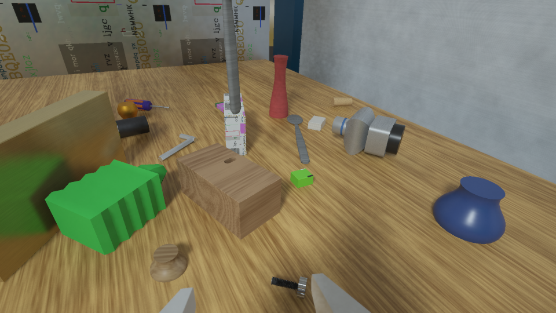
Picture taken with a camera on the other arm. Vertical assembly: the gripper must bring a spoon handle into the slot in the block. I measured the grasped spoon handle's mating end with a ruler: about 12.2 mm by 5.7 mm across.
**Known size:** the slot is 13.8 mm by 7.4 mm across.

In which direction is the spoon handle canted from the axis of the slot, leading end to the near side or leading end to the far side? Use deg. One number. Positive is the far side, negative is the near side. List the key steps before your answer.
If it were straight, the spoon handle would be seen about 69° from end-on
It's seen about 69° from end-on
Its rear end leans 69 - 69 = 0°
So: 0
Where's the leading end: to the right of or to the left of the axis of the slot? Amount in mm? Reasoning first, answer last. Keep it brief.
Leading end at (236, 113), slot at (230, 160)
Gap along the axis ≈ 48.3 mm
Pushed straight in, it lands at (238, 157)
Its miss has a component of 8.0 px right
Scale that way ≈ 0.98 px/mm
Offset = 8.0 / 0.98 = 8.2 mm
So: right, 8.2 mm
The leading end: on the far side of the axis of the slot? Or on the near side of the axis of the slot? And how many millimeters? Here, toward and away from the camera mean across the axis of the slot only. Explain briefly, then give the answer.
Leading end at (236, 113), slot at (230, 160)
Gap along the axis ≈ 48.3 mm
Pushed straight in, it lands at (238, 157)
Its miss has a component of 2.9 px to the far side
Scale that way ≈ 0.49 px/mm
Offset = 2.9 / 0.49 = 5.9 mm
So: far side, 5.9 mm
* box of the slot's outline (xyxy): [224, 157, 236, 163]
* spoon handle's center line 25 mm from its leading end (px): (234, 87)
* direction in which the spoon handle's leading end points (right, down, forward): [0.01, 0.86, 0.50]
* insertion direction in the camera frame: [-0.03, 0.86, 0.51]
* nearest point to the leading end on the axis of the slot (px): (227, 115)
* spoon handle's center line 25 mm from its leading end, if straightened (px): (235, 87)
